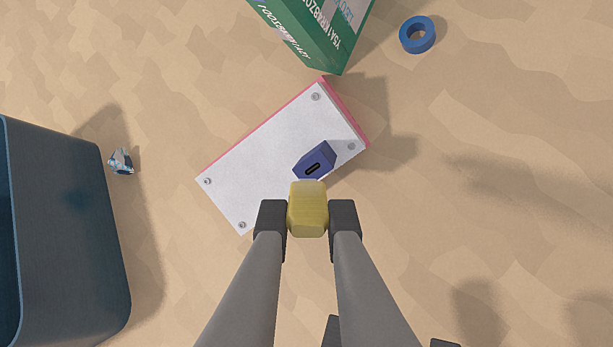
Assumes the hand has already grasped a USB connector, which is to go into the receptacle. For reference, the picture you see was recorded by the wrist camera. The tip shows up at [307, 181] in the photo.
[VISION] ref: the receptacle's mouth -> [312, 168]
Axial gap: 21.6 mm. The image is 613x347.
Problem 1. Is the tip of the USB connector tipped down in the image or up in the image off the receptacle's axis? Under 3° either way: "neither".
Up
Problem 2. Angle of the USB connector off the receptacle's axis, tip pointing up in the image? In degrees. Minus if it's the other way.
9
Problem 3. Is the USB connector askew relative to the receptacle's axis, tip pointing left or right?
Left
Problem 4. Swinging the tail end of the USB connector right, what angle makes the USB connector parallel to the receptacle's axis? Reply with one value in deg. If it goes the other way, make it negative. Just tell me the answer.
-8
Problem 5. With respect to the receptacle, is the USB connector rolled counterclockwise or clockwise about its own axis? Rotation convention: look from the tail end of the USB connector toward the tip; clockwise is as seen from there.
Clockwise
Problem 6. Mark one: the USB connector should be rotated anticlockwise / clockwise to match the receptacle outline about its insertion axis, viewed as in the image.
anticlockwise
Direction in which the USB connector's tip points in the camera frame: [0.00, -0.38, 0.92]
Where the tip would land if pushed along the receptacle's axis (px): [313, 169]
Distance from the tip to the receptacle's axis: 1 mm
